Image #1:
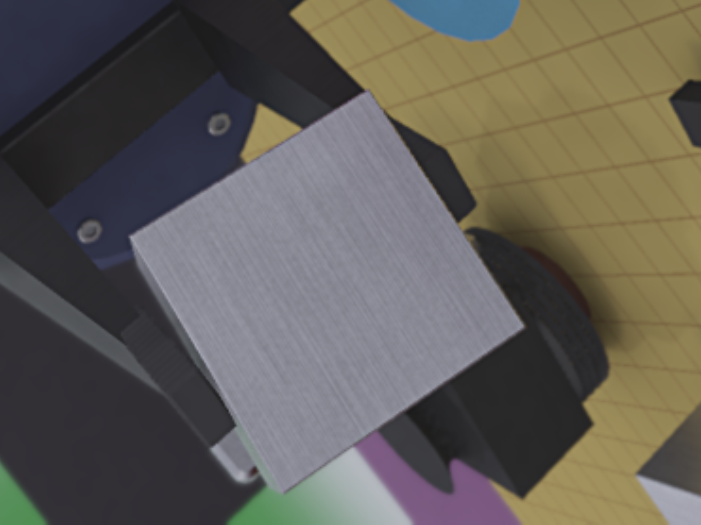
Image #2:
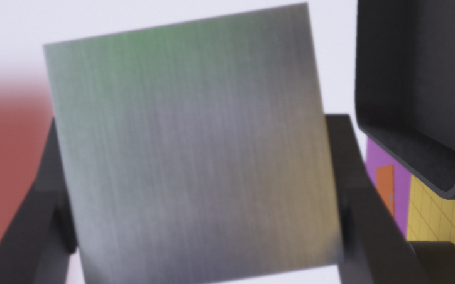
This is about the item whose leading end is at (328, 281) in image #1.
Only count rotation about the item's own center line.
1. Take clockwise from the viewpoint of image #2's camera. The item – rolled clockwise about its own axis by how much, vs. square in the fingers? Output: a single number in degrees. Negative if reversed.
-9
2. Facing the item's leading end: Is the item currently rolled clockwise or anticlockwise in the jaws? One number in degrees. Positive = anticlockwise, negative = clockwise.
-9
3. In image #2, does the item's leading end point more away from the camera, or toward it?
away
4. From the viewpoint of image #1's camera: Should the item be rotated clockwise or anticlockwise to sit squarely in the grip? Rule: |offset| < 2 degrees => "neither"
anticlockwise
